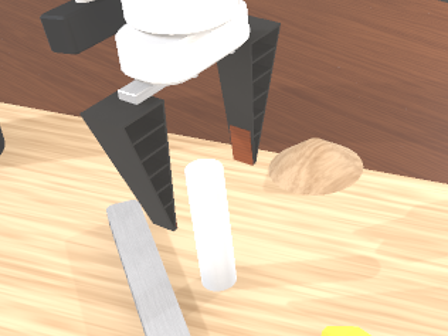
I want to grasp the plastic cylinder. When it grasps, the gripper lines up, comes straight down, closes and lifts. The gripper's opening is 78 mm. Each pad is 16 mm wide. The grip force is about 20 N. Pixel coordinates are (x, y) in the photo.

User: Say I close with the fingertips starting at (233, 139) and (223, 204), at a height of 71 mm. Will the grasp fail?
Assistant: Yes.
